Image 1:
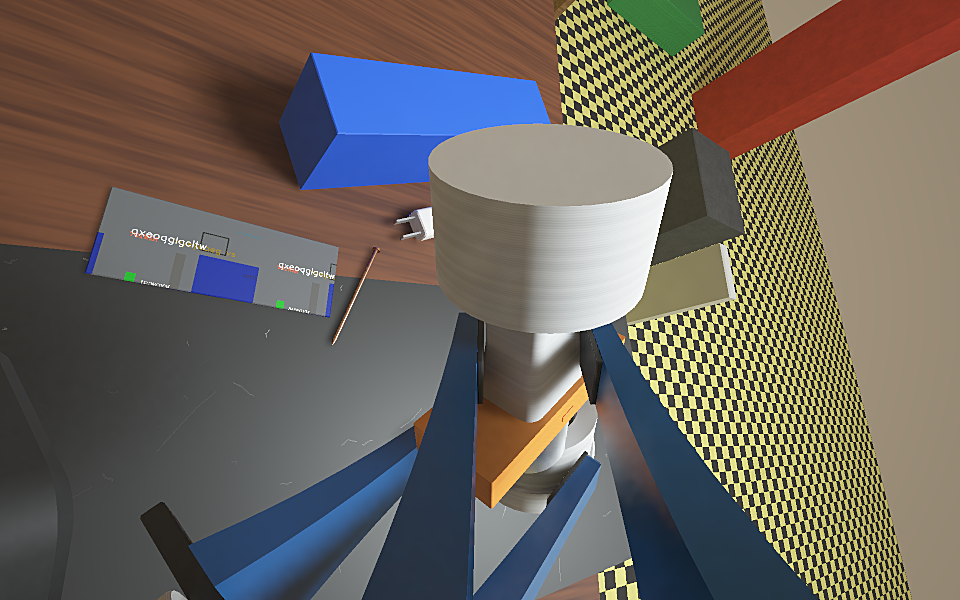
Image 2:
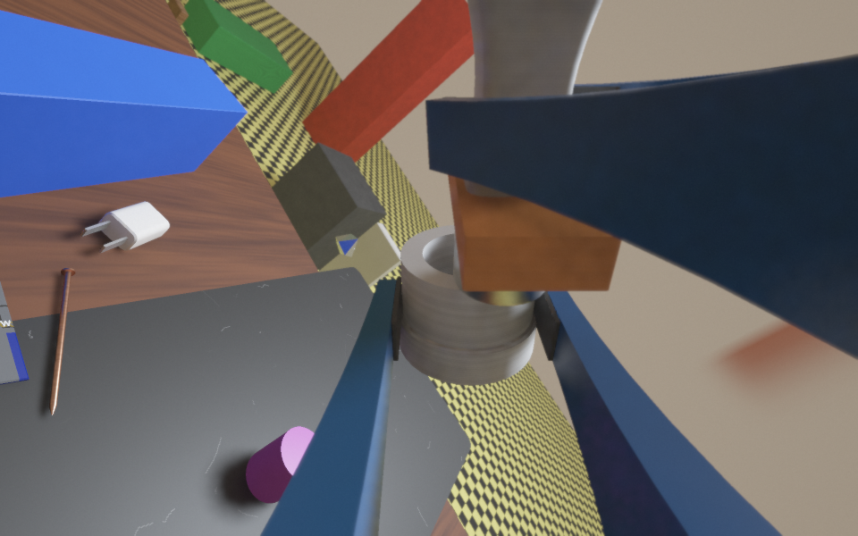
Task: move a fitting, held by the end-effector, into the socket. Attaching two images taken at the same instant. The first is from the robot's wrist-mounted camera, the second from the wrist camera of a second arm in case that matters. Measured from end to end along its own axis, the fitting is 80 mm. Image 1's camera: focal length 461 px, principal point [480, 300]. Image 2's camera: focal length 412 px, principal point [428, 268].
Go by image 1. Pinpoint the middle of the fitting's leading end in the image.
[525, 440]

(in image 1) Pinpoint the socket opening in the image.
[536, 401]

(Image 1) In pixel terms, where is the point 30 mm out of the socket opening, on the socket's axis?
[543, 325]

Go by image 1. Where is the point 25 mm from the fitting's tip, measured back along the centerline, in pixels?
[530, 377]

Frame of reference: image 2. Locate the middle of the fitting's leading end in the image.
[499, 280]

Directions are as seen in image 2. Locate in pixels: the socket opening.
[469, 252]

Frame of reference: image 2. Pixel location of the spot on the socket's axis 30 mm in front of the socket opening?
[476, 137]

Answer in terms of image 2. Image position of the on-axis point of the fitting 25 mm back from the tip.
[510, 176]

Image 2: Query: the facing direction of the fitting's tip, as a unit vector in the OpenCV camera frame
[0.00, 0.86, 0.50]

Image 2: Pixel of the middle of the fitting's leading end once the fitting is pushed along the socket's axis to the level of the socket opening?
[499, 280]

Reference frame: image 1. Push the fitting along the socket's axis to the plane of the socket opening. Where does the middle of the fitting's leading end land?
[525, 440]

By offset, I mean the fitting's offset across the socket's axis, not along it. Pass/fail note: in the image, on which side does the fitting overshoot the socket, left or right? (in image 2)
Right

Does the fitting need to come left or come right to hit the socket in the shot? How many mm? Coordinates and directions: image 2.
Left, 8 mm

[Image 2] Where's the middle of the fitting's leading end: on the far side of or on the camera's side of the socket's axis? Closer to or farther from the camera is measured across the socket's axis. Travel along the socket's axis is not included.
Camera's side

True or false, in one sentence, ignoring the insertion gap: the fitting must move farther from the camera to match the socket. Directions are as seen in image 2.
True, it must move farther from the camera.

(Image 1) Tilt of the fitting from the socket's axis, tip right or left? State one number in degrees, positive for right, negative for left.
0
